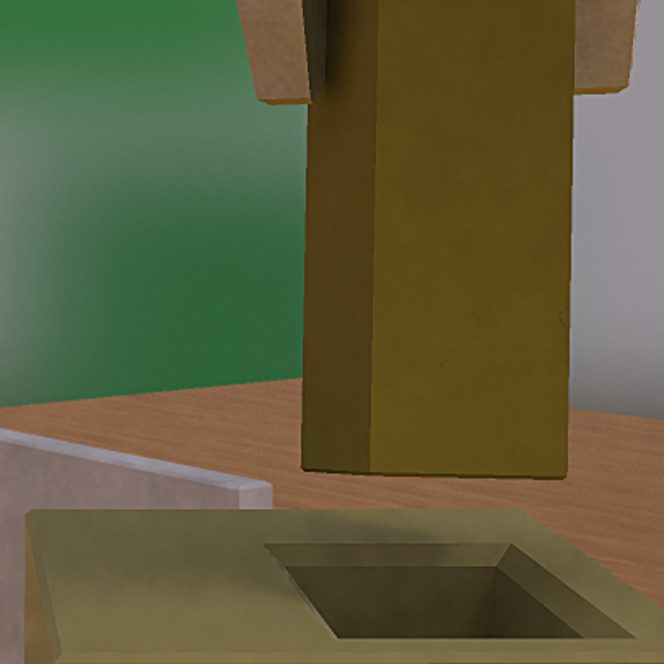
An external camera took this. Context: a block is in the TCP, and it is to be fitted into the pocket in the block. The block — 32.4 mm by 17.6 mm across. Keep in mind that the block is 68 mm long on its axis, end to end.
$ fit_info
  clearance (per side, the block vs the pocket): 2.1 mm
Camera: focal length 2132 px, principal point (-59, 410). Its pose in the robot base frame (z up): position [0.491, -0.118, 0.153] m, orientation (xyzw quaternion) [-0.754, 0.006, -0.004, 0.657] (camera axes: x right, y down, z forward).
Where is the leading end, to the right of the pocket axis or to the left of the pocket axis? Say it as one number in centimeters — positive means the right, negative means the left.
-0.10
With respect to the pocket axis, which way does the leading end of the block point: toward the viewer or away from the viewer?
Toward
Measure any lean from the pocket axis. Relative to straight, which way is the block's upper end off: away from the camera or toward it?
Its upper end is off away from the camera.
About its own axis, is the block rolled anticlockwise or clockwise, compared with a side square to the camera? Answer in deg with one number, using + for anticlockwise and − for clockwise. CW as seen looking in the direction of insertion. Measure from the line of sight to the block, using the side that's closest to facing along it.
14
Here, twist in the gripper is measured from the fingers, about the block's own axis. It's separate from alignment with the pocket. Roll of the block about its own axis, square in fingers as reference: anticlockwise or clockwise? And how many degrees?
Anticlockwise, 21 degrees
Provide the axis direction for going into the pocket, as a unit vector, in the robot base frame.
[0.00, 0.00, -1.00]
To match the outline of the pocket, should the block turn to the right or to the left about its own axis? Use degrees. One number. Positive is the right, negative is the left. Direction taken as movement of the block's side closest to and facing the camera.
-1
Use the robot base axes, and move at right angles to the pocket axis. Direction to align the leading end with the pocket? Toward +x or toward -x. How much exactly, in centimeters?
-x, 0.05 cm
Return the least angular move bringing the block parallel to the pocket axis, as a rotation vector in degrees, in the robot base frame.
[9, -2, 0]
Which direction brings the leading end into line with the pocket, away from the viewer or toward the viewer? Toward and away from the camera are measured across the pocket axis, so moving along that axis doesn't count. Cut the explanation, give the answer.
Toward
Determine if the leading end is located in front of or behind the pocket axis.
Behind
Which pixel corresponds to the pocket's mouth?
(430, 586)
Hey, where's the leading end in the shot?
(423, 475)
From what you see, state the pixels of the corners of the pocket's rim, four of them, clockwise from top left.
(284, 547), (496, 546), (606, 632), (351, 633)
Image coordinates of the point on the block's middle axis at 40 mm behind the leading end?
(431, 60)
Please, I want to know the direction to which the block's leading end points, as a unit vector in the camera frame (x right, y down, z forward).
[-0.02, 1.00, -0.02]
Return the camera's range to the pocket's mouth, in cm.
20.6 cm
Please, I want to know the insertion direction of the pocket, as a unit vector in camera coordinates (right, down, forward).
[0.00, 0.99, 0.14]
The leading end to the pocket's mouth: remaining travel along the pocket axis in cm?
0.95 cm
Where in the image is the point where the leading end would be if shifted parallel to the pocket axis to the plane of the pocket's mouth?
(420, 572)
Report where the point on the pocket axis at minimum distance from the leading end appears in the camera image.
(433, 486)
